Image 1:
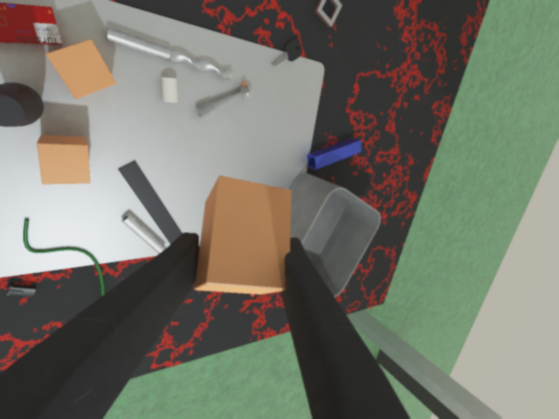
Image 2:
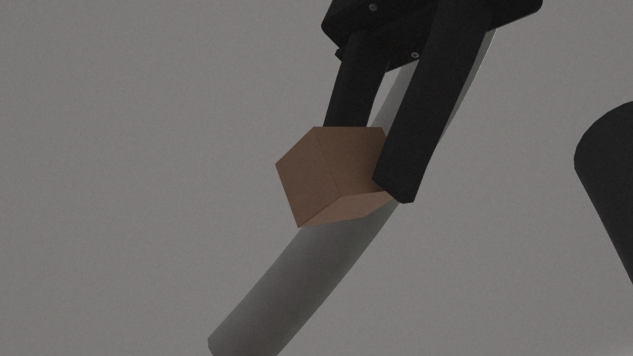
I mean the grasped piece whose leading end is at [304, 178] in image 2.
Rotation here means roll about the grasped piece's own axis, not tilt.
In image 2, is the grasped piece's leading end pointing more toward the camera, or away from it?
Toward

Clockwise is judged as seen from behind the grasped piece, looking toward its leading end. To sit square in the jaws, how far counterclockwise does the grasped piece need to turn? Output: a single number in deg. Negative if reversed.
+20
